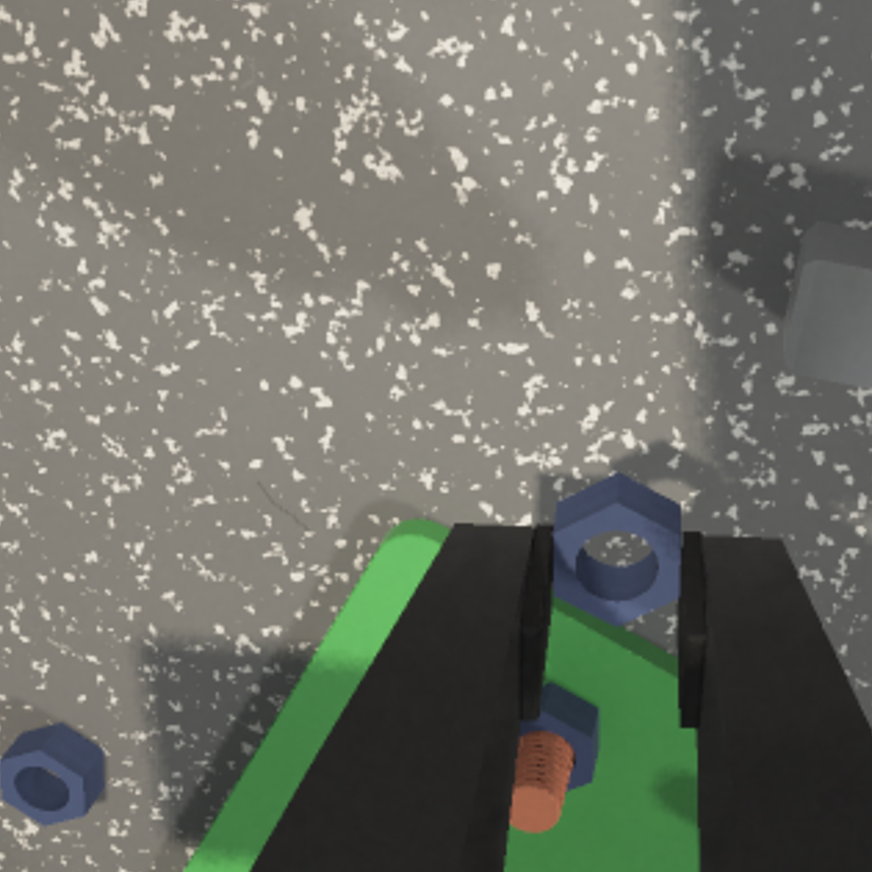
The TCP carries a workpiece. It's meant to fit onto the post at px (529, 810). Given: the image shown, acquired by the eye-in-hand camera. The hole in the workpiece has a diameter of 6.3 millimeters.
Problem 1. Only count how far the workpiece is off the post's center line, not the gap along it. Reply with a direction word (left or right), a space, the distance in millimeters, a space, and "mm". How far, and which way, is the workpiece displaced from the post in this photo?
right 1.4 mm
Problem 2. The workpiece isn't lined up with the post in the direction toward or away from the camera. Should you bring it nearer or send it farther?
Farther
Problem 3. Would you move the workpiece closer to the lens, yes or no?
No
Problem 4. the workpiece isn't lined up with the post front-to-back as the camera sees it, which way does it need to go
back, away from the camera
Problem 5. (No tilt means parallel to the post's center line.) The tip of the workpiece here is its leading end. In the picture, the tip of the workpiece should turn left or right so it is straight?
right
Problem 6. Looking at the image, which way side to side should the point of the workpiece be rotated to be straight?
Right
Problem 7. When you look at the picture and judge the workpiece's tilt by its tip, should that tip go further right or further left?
The tip should go further right.
